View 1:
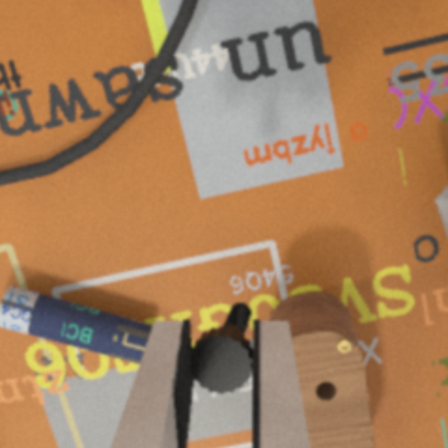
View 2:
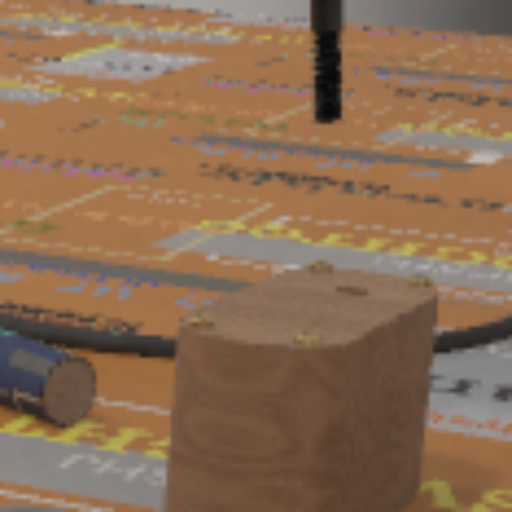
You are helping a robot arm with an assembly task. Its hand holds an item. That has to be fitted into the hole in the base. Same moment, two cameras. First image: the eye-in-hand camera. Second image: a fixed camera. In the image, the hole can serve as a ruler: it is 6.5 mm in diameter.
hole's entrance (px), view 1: x=326, y=391
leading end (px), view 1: x=241, y=312
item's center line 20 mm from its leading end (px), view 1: x=229, y=340
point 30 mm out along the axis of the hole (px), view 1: x=334, y=439
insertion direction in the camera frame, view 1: [0.00, -0.37, 0.93]
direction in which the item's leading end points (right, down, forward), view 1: [0.11, -0.37, 0.92]
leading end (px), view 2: x=328, y=121
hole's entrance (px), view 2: x=353, y=291
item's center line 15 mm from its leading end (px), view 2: x=327, y=41
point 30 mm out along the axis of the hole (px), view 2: x=369, y=121
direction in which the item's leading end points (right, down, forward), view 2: [0.05, 0.99, 0.15]
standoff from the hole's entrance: 24 mm
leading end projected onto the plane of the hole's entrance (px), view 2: x=316, y=244
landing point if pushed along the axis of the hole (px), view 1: x=242, y=284

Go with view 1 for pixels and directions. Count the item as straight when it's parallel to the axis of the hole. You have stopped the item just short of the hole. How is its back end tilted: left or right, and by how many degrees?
Left, 6°

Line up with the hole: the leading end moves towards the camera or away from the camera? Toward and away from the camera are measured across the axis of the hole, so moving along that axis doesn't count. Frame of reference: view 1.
away

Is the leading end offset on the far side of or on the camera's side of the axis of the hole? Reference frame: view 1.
camera's side

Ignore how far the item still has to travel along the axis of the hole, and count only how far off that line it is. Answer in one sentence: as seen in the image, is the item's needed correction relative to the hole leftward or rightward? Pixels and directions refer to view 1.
Its needed correction is rightward.

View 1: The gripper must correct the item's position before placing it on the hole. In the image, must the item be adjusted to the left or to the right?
To the right

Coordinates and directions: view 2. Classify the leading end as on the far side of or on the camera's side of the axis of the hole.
far side

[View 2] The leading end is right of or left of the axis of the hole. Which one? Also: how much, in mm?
7 mm left

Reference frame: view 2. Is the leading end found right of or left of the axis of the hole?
left
